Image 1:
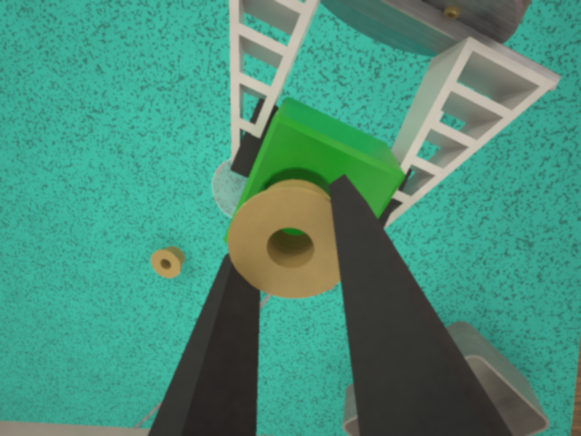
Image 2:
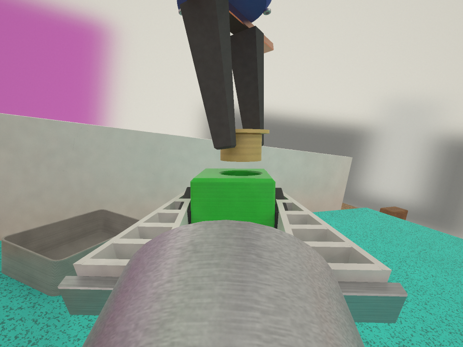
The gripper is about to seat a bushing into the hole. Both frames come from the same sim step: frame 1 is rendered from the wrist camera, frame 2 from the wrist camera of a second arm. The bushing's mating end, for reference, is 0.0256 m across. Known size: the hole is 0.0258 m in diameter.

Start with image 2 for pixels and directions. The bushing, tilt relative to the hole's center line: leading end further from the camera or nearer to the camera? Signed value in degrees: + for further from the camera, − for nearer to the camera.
0
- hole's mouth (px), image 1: [297, 206]
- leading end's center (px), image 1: [295, 217]
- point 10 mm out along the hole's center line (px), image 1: [294, 220]
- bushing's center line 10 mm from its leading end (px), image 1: [292, 233]
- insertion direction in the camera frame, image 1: [0.08, -0.46, 0.88]
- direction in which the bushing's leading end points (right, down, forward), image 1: [0.08, -0.46, 0.88]
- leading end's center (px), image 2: [240, 160]
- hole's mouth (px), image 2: [240, 172]
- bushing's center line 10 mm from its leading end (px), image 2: [240, 143]
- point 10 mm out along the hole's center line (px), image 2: [240, 156]
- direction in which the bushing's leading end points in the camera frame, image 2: [-0.01, 0.99, 0.13]
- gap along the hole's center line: 8.0 mm
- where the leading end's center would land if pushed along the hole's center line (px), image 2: [240, 172]
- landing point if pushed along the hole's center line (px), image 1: [296, 206]
